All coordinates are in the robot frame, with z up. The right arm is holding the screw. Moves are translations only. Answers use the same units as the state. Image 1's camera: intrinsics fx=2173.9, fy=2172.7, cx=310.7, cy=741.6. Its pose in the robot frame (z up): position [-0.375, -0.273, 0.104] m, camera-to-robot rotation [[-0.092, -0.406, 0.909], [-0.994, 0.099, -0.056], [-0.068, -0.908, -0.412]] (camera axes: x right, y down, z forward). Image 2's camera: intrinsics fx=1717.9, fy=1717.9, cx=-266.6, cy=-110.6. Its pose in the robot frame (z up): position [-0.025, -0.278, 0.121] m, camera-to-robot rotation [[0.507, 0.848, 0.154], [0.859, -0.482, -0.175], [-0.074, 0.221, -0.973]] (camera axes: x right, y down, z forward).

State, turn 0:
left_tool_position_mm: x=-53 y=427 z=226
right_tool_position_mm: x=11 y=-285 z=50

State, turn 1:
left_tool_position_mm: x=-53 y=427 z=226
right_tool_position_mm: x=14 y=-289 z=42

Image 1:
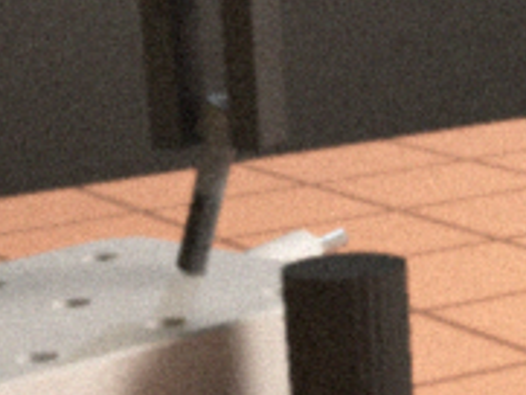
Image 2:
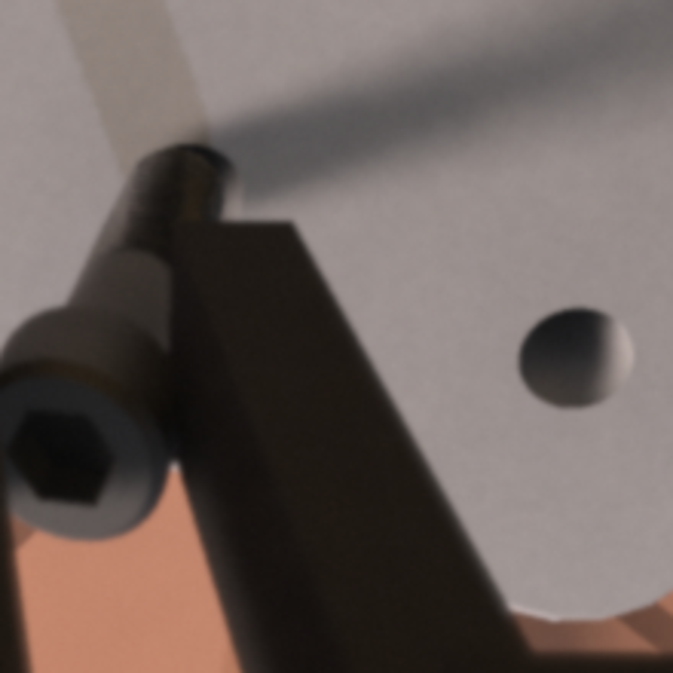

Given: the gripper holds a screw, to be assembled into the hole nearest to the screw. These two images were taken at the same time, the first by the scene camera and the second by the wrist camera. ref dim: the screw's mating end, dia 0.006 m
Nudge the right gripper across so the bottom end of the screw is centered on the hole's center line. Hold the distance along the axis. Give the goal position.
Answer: x=15 y=-289 z=42
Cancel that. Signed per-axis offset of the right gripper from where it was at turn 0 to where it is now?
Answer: x=3 y=-4 z=-8
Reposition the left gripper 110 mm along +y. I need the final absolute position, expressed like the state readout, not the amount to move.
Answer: x=-53 y=537 z=226
